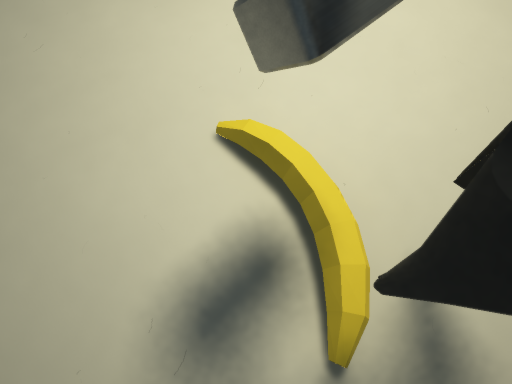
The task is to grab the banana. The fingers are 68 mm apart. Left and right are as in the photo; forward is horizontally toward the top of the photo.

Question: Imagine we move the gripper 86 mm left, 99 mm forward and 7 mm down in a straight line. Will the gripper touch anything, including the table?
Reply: No.
